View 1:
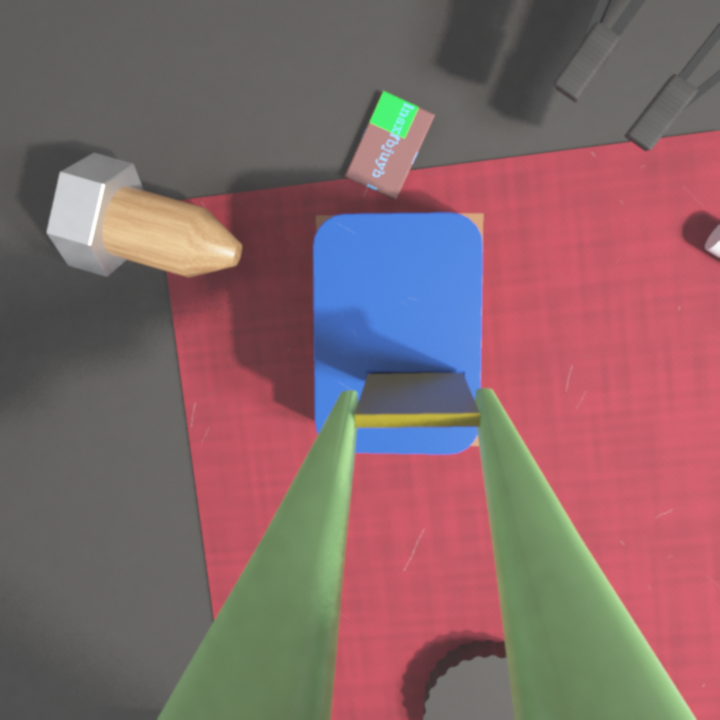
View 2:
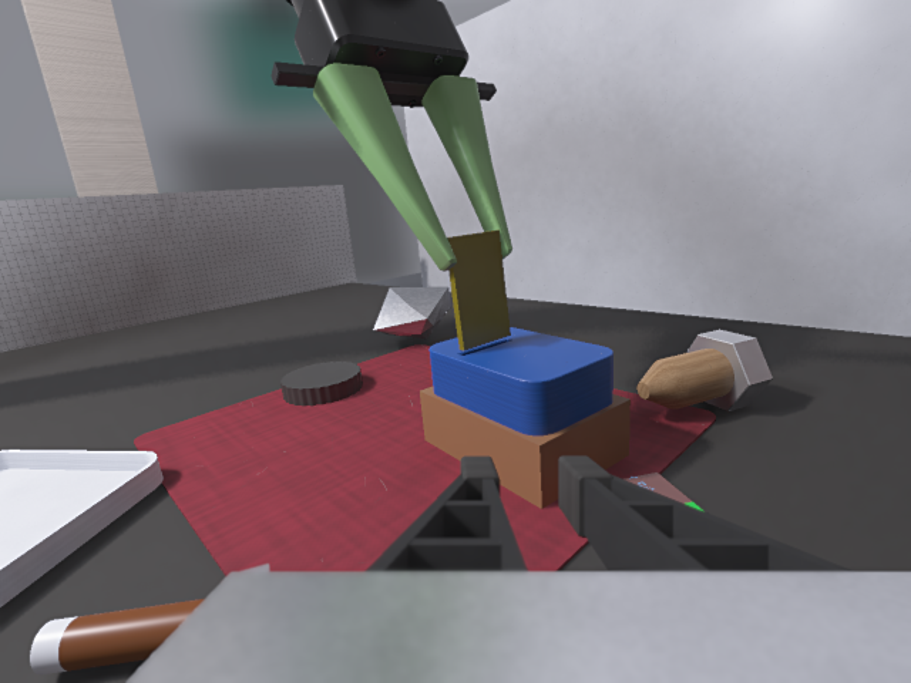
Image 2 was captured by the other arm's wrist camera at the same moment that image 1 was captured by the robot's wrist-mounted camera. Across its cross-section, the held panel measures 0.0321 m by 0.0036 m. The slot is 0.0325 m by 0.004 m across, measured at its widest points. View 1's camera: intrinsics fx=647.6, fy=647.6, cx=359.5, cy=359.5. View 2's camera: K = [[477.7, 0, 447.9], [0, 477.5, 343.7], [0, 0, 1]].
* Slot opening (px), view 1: (415, 378)
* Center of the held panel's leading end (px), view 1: (415, 378)
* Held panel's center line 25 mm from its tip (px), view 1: (415, 395)
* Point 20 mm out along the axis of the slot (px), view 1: (415, 386)
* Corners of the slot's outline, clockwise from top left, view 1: (367, 371), (463, 372), (462, 384), (367, 383)
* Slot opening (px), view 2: (486, 346)
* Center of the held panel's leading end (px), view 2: (486, 342)
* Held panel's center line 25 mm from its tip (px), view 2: (480, 294)
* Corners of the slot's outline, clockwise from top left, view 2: (458, 353), (506, 338), (512, 340), (463, 355)
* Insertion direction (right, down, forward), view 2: [0.09, 0.96, 0.28]
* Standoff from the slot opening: 2.2 mm
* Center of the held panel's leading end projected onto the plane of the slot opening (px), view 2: (486, 346)
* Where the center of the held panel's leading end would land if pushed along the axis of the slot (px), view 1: (415, 377)
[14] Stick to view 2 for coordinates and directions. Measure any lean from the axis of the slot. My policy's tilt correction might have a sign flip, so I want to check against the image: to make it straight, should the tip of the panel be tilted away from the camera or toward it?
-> The tip should be tilted away from the camera.
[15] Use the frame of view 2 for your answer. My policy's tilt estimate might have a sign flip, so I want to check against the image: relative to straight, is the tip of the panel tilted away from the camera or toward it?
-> The tip is tilted toward the camera.
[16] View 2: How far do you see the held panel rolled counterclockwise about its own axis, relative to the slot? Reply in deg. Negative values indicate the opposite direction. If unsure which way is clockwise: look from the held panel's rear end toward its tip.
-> 1
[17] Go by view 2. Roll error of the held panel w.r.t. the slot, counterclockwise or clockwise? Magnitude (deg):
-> 1° counterclockwise
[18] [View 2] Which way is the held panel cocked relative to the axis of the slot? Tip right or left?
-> Right
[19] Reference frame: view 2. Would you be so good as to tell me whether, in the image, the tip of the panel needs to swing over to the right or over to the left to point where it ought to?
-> It needs to swing 3° over to the left.
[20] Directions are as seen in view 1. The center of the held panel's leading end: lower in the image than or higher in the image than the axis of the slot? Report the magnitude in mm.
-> 0.1 mm higher
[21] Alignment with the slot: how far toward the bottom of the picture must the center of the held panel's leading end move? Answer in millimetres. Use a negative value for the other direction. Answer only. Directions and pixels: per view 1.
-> 0.1
